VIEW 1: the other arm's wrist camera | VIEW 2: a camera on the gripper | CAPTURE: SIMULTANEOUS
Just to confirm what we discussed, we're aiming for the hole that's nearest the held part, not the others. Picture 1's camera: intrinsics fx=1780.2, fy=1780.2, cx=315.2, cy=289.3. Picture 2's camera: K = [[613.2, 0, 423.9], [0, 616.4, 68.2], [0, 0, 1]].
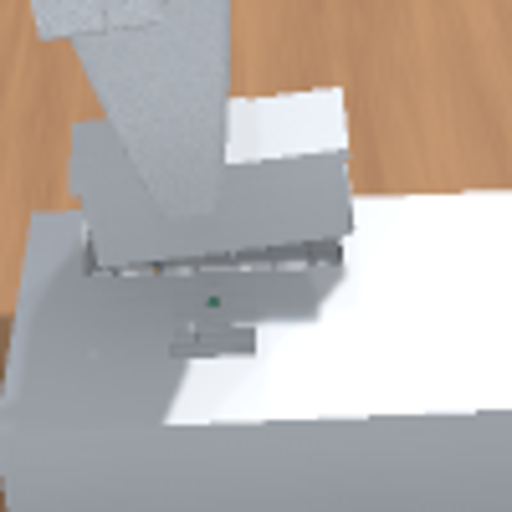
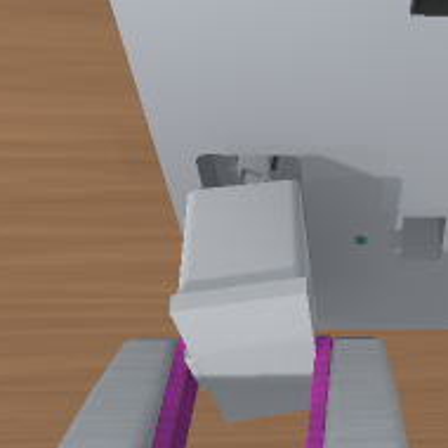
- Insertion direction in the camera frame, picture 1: [0.02, 0.83, 0.55]
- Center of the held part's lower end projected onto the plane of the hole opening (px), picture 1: (226, 247)
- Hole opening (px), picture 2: (262, 238)
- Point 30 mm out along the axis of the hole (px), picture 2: (221, 443)
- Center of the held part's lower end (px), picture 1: (225, 222)
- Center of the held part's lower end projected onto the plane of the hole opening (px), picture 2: (265, 231)
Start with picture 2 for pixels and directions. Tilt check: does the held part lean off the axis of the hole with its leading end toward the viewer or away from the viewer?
Toward
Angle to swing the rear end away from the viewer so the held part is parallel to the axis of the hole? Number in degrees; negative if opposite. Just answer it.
-4
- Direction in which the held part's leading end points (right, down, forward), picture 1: [0.12, 0.73, 0.67]
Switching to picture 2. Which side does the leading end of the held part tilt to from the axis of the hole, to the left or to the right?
Left
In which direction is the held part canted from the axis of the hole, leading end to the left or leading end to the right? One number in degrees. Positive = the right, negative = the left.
-10
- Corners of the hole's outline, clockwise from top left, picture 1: (88, 226), (338, 215), (343, 265), (82, 277)
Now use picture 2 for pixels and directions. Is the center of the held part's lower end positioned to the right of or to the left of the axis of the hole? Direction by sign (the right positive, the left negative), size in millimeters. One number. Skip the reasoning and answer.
+0.3
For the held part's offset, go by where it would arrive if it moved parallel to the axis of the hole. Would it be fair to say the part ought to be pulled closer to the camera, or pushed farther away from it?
pushed
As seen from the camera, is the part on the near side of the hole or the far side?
near
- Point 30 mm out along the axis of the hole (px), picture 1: (201, 69)
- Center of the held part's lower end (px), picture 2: (260, 255)
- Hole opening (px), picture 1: (213, 245)
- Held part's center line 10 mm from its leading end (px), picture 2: (260, 319)
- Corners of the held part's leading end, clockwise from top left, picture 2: (186, 189), (299, 176), (315, 304), (231, 316)
